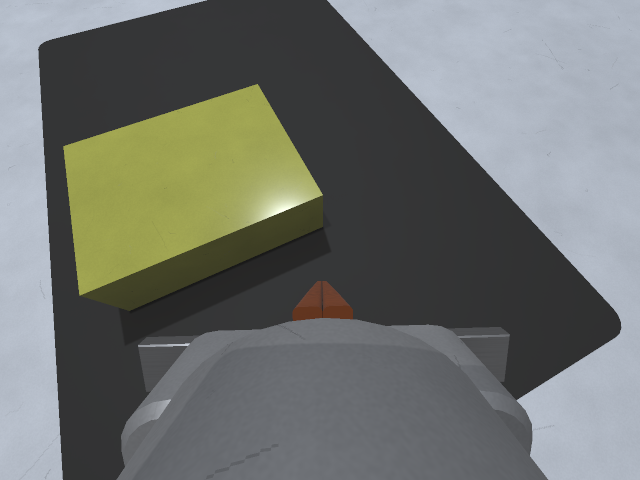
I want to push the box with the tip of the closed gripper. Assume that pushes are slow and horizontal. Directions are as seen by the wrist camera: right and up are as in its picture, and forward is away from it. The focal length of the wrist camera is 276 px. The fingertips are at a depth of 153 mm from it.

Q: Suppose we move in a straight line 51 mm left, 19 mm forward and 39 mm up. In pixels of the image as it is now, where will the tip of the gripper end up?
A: (239, 227)

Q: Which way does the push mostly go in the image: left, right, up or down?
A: left

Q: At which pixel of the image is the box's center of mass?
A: (198, 188)

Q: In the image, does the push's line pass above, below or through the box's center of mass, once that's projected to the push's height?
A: Through it

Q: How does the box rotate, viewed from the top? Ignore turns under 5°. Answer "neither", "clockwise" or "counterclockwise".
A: neither

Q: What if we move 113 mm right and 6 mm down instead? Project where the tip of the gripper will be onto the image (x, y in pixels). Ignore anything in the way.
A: (527, 306)

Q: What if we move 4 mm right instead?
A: (330, 296)
